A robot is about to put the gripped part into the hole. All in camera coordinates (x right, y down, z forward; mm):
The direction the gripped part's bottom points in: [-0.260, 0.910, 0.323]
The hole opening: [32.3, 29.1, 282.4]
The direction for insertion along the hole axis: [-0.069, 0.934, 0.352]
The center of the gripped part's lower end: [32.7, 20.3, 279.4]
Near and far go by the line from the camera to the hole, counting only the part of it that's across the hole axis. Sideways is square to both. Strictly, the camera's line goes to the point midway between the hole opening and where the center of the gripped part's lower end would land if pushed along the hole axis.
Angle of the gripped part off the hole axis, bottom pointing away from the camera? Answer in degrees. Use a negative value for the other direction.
-2.8
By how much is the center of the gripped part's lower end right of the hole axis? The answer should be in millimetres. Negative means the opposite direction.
0
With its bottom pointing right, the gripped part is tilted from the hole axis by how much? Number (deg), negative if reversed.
-10.8
